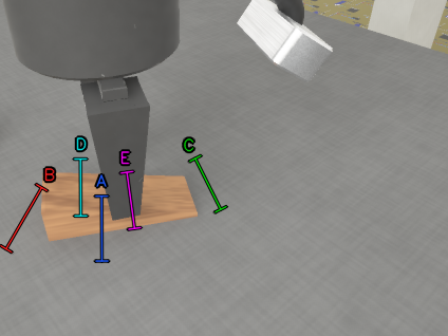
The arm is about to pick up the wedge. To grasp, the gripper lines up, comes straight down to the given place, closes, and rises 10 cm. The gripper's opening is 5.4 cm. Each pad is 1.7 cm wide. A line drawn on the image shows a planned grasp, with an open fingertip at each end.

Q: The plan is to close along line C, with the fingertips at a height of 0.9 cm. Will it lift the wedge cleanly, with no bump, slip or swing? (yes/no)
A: no
